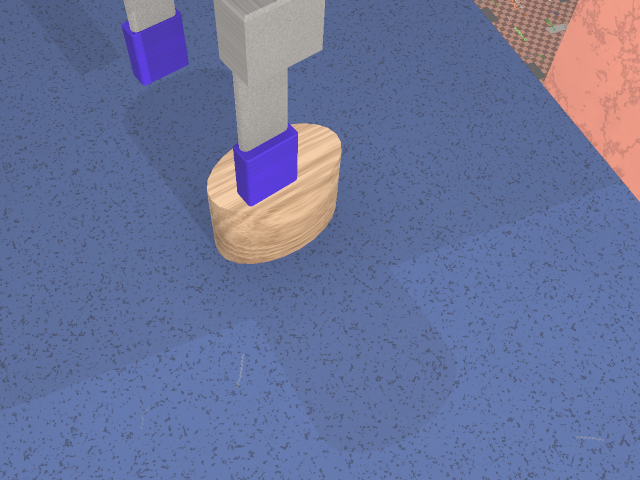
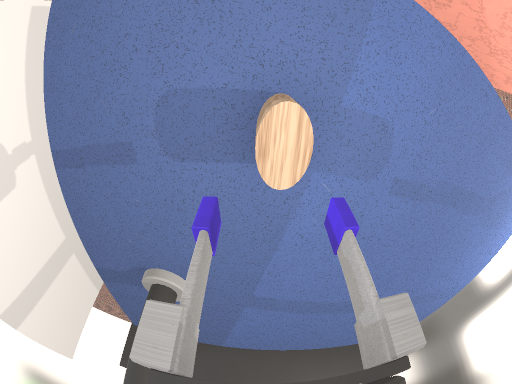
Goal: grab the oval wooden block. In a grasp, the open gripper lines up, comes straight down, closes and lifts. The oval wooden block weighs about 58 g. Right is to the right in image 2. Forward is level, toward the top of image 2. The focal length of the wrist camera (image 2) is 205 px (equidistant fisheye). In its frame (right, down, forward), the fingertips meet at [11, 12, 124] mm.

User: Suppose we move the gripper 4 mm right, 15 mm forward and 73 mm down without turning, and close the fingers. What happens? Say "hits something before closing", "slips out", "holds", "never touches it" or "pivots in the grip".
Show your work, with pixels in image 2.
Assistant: Open fingertips: [235, 144] and [311, 145]
Their height above the table: 8 mm
Way in: clear.
The fingers overlap it by 36 mm from their tips.
Width at the pads: 40 mm
Once gripped, the pads press on it head-on.
Weight: about 58 g
Center of mass: [281, 138], 10 mm horizontally from the middle of where it's gripped
The pads can hold that.
Answer: holds
